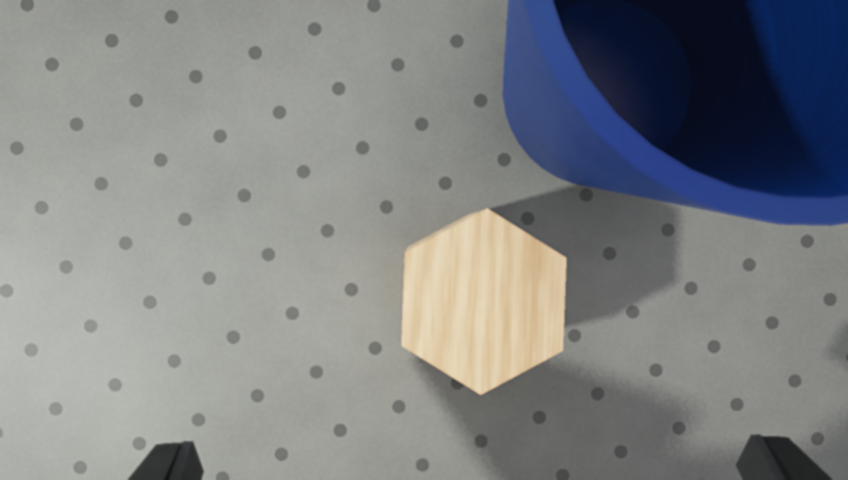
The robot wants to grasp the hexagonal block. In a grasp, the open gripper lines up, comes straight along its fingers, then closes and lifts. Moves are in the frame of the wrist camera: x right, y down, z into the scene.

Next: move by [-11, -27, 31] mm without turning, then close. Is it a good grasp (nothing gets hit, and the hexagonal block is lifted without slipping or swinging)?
Yes.
